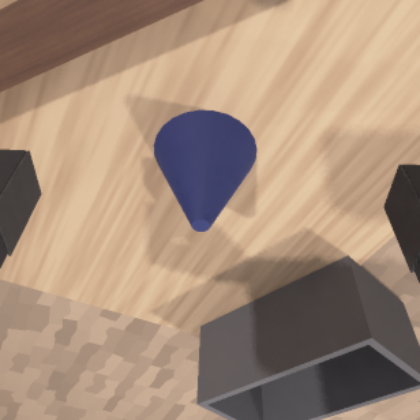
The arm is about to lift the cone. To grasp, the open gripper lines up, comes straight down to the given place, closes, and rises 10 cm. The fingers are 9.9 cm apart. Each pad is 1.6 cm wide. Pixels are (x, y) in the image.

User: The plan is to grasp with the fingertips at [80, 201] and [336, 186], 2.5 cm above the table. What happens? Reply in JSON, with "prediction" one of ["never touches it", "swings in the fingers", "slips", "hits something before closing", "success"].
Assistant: {"prediction": "success"}
